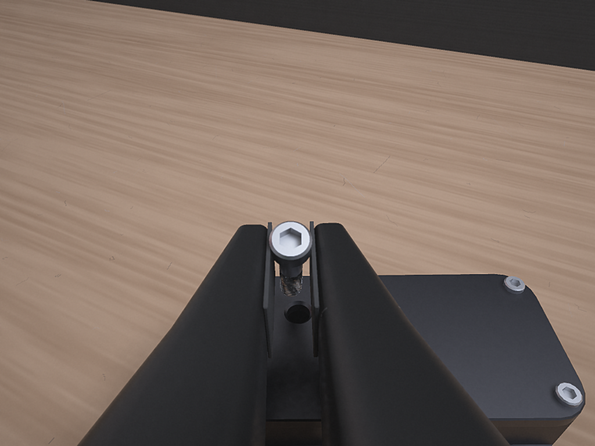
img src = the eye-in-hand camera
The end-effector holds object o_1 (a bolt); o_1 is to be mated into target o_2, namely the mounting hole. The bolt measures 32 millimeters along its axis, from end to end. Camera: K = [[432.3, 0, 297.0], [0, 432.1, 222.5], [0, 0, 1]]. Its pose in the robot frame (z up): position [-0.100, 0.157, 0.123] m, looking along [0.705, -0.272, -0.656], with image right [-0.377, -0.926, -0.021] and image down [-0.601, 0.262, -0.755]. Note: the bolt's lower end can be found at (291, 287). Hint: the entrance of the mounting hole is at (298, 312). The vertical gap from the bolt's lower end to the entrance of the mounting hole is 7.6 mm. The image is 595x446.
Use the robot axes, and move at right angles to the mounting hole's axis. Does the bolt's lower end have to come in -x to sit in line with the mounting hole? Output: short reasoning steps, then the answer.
Move right ≈ 1.8 mm, along [-0.34, -0.94, 0.00]
Move away from the camera ≈ -2.9 mm, along [0.94, -0.34, 0.00]
x: 1.8 × -0.34 + -2.9 × 0.94 = -3.3 mm
Answer: Yes
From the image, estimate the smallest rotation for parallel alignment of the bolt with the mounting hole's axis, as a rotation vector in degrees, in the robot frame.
[7, 21, 0]
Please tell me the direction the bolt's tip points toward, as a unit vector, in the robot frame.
[0.36, -0.11, -0.93]
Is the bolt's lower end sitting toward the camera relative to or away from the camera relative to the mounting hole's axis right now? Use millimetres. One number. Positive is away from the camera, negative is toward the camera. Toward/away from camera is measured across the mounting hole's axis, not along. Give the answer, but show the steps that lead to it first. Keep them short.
Tip at (291, 287), mounting hole at (298, 312)
Gap along the axis ≈ 7.6 mm
Pushed straight in, it lands at (291, 304)
Its miss has a component of 8.1 px away from the camera
Scale that way ≈ 2.78 px/mm
Offset = 8.1 / 2.78 = 2.9 mm
Answer: 2.9
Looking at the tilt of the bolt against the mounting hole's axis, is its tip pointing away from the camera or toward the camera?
Away
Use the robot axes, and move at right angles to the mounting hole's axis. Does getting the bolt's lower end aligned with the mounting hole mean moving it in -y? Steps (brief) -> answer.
Move right ≈ 1.8 mm, along [-0.34, -0.94, 0.00]
Move away from the camera ≈ -2.9 mm, along [0.94, -0.34, 0.00]
y: 1.8 × -0.94 + -2.9 × -0.34 = -0.7 mm
Answer: Yes
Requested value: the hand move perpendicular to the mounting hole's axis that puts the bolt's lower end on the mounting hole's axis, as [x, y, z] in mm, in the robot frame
[-3.3, -0.7, 0.0]
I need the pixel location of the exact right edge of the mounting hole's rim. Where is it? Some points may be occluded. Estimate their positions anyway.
(310, 311)
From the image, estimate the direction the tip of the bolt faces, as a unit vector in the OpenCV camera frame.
[-0.01, 0.46, 0.89]
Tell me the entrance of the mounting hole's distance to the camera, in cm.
12.6 cm
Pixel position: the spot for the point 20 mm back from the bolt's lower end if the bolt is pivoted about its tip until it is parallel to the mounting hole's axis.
(288, 234)
